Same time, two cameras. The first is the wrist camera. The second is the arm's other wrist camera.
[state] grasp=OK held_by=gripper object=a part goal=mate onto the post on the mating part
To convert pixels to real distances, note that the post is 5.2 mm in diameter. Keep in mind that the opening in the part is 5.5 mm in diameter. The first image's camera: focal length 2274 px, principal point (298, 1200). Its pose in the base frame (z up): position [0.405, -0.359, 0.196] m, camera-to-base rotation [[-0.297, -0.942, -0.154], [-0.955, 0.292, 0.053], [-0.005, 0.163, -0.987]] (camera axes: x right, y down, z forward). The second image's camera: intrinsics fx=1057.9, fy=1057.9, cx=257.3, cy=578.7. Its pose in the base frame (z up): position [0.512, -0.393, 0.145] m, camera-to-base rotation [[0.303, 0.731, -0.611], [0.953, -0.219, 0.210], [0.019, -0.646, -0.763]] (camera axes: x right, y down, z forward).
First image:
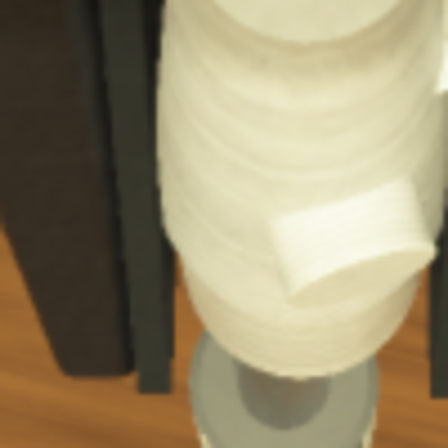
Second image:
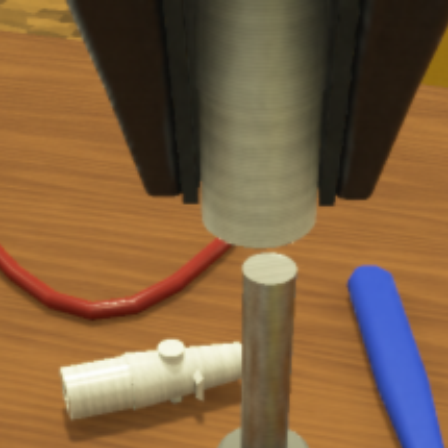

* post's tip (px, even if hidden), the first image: (277, 282)
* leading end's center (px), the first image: (302, 254)
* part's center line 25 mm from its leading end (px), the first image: (304, 54)
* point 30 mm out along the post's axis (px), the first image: (264, 66)
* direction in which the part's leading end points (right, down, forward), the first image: [0.00, -0.15, 0.99]
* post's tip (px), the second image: (269, 268)
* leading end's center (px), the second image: (258, 218)
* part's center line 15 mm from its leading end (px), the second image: (261, 49)
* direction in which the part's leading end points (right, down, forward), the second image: [-0.01, 0.64, 0.77]
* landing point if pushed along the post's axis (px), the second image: (257, 268)
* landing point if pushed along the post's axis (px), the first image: (302, 282)

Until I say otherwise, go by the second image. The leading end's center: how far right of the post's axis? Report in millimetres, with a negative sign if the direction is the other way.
-1

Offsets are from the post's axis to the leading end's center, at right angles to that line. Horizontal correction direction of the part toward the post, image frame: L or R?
R
